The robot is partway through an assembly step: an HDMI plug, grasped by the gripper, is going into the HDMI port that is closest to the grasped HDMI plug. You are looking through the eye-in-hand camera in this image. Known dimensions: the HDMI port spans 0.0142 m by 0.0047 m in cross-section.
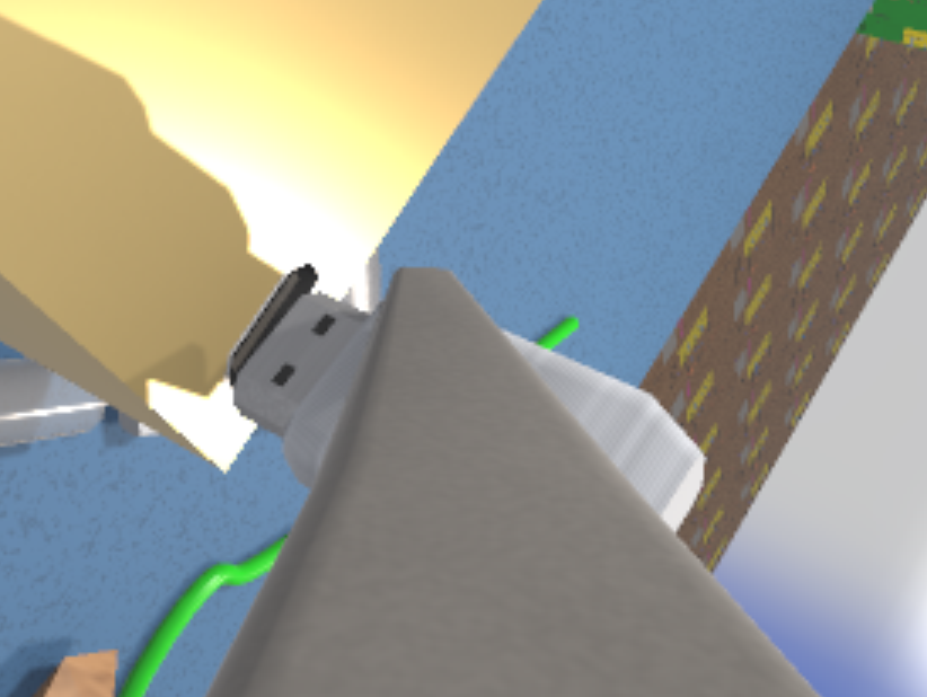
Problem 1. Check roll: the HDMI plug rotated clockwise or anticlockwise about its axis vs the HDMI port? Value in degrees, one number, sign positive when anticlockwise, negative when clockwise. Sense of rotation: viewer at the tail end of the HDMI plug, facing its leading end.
-8

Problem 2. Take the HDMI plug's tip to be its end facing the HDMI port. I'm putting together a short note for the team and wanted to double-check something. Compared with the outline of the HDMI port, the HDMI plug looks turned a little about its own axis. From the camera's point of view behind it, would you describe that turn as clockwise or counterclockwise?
Clockwise

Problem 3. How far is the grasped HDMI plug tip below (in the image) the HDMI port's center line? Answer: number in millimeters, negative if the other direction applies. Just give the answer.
2

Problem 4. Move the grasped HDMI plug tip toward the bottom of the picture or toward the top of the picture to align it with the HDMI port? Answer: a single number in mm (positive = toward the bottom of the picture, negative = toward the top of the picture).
-2

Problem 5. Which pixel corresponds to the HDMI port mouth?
[270, 324]

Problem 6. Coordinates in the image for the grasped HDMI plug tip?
[275, 346]

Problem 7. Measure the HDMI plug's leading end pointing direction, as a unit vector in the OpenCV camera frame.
[-0.79, -0.41, 0.46]

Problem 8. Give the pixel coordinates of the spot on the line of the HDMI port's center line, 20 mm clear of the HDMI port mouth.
[442, 407]

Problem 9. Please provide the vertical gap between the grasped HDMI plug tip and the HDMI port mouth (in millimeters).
2 mm

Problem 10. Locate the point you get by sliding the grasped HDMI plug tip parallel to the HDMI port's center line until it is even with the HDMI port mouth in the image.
[261, 338]
